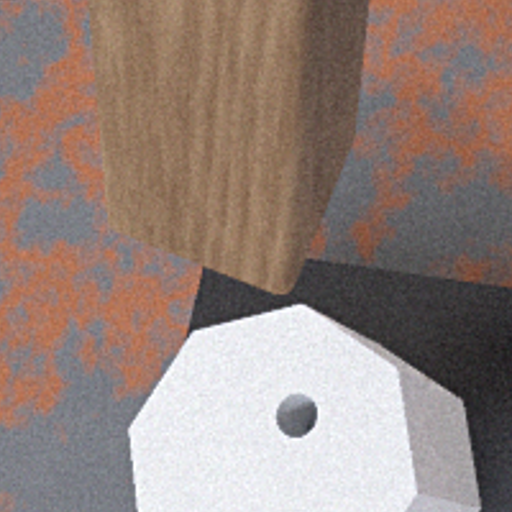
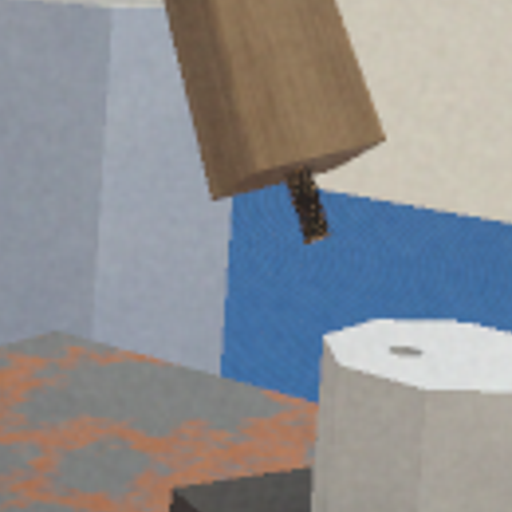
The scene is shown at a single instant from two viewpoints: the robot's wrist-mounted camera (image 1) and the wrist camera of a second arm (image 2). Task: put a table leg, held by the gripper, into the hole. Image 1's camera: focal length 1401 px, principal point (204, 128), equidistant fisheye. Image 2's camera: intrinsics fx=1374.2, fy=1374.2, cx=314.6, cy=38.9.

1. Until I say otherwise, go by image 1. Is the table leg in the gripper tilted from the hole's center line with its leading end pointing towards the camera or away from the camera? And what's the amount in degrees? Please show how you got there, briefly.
Leading end at (232, 210)
50 mm back along its center line: (234, 56)
If it were straight, that would be at (52, 99)
The difference has a component of 119.9 px towards the camera
At about 6.99 px/mm, that's 119.9 / 6.99 = 17.2 mm
Its rear end leans asin(17.2 / 50) = 20° that way, so its leading end points away from the camera
=> Away, 20°
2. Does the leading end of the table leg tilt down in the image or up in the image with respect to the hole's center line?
Down
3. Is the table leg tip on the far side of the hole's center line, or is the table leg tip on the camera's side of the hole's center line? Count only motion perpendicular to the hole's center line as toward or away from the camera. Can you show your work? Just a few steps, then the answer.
Image 1: leading end at (232, 210), hole at (296, 415)
Image 2: leading end at (318, 240), hole at (405, 351)
Let g be the gap along the axis, d the offset away from image 1's camera, and s the offset downward in image 1
s ≈ -24.1 mm
In image 1 it looks 18.8 mm out along the axis: 0.41 g + 0.91 d + 0.12 s = 18.8
In image 2 it looks 18.7 mm out along the axis: 0.96 g - 0.25 d + 0.1 s = 18.7
Solving: g = 25.2 mm, d = 12.5 mm
=> Far side
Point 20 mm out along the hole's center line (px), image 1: (244, 397)
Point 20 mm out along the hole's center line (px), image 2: (412, 253)
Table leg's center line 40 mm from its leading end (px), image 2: (257, 39)
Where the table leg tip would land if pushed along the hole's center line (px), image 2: (308, 373)
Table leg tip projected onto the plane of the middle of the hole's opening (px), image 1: (298, 251)
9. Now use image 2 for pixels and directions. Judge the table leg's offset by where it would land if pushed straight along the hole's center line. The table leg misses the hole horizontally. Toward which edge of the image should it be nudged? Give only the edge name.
right
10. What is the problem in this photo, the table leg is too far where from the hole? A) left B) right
A
